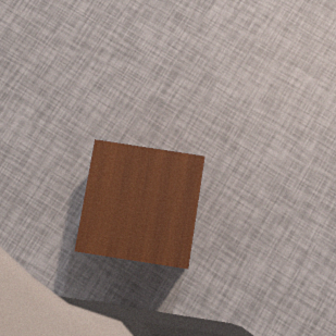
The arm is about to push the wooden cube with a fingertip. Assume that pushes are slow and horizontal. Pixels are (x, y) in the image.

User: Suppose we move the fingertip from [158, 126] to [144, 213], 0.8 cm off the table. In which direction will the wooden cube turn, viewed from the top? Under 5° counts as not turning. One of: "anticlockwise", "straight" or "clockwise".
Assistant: straight
